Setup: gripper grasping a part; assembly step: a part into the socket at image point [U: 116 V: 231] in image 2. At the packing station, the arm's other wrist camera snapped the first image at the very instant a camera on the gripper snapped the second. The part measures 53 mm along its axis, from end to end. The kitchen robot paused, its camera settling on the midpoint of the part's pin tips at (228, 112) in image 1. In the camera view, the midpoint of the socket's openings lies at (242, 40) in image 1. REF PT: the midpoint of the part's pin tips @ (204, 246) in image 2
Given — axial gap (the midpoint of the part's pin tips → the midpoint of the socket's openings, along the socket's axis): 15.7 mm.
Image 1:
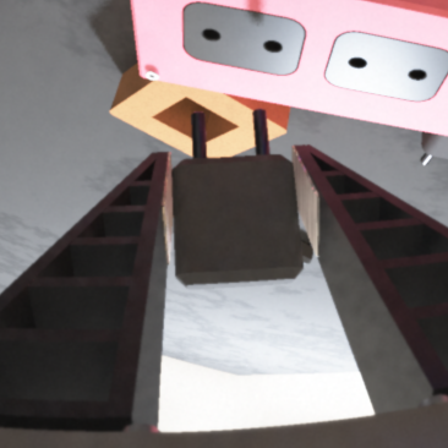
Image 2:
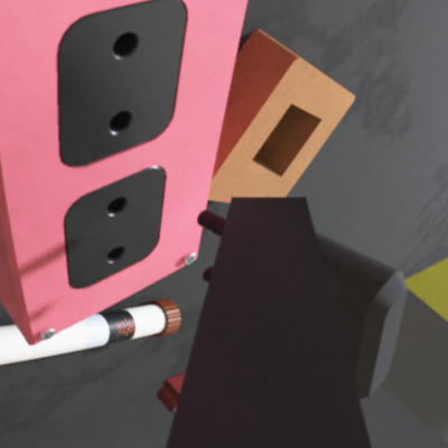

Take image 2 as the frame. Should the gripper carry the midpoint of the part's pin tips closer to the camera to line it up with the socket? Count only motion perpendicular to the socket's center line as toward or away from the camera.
yes

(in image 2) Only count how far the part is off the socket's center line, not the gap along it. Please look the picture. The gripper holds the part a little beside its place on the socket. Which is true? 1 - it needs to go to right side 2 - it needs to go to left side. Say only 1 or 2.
2

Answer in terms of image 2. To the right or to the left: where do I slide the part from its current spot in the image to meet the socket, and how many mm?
To the left, 14.4 mm

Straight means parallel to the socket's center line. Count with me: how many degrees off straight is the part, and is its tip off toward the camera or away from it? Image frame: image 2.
10 degrees, away from the camera.

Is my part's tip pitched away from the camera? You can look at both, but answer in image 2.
Yes.

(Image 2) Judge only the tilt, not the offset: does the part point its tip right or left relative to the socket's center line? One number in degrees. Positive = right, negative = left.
-12

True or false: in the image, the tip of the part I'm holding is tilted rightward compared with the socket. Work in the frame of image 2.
False
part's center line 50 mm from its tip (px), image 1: (239, 272)
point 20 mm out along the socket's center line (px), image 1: (229, 95)
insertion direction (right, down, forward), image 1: [0.18, -0.82, 0.54]
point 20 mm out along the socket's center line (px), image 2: (162, 286)
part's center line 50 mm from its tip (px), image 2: (373, 339)
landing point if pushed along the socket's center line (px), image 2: (167, 207)
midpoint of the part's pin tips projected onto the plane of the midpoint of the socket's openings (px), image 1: (237, 71)
